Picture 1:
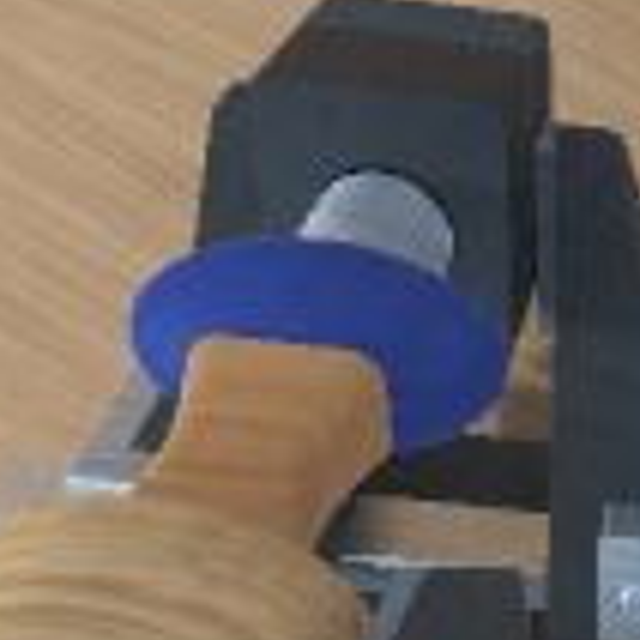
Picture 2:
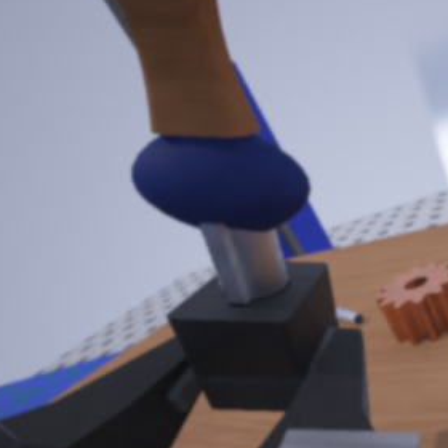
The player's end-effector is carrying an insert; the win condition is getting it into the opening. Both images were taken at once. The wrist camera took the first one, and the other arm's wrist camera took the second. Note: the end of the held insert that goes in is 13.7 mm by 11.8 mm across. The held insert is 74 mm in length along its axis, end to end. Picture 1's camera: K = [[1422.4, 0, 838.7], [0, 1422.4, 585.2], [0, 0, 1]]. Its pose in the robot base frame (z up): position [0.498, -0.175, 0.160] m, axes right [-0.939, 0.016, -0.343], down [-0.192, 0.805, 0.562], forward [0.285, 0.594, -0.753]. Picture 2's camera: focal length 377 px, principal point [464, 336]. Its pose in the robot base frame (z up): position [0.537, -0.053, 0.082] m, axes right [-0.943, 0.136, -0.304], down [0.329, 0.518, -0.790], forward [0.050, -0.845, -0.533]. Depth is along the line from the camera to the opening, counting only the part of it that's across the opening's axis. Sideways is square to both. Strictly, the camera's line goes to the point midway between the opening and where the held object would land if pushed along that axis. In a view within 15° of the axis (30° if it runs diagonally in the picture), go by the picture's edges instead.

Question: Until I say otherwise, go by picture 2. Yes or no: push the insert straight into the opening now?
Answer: Yes. It's lined up and straight, so slide it straight in.
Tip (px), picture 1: [386, 233]
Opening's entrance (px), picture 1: [386, 231]
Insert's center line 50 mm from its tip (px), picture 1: [178, 608]
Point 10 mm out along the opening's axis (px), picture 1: [355, 287]
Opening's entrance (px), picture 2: [257, 286]
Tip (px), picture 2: [256, 285]
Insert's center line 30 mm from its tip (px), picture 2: [203, 110]
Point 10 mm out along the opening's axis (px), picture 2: [241, 237]
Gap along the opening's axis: 0 mm
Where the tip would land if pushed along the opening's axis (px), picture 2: [257, 286]
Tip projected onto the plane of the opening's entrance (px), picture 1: [386, 232]
